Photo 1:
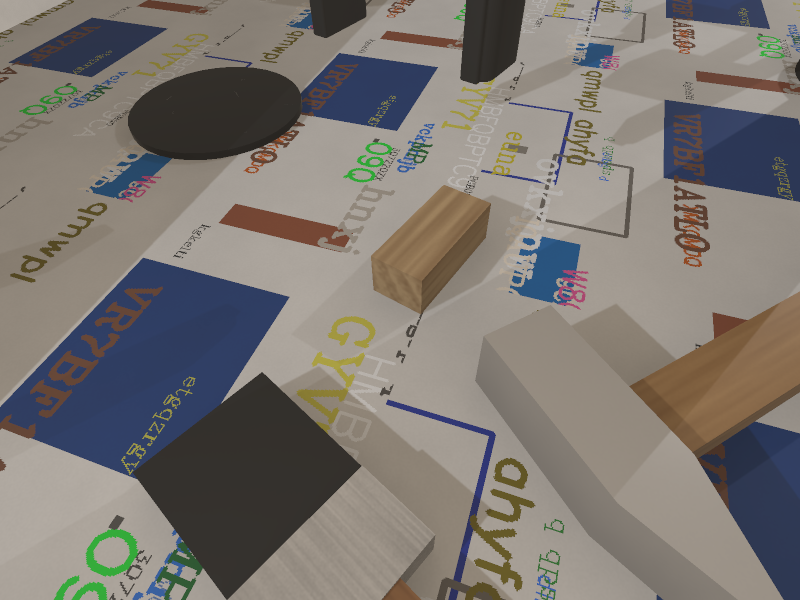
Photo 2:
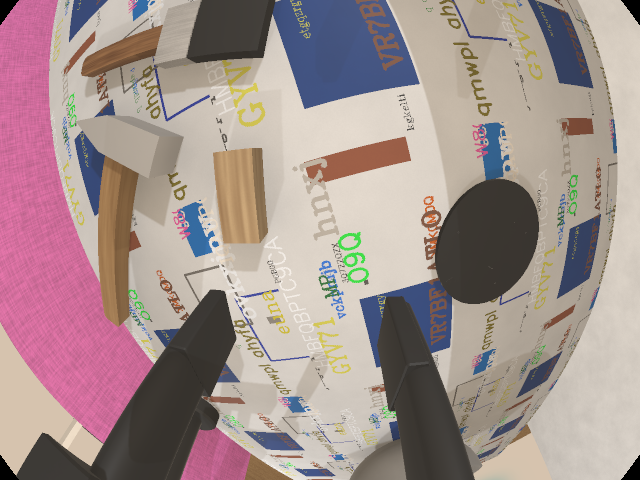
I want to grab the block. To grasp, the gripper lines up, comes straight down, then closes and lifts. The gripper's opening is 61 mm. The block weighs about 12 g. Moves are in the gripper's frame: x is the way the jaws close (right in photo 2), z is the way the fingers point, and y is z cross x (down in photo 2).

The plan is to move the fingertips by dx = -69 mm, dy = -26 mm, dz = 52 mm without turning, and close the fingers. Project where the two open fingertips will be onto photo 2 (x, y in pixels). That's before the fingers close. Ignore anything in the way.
(163, 221) and (246, 220)

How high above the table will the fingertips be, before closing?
10 mm

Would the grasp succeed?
No
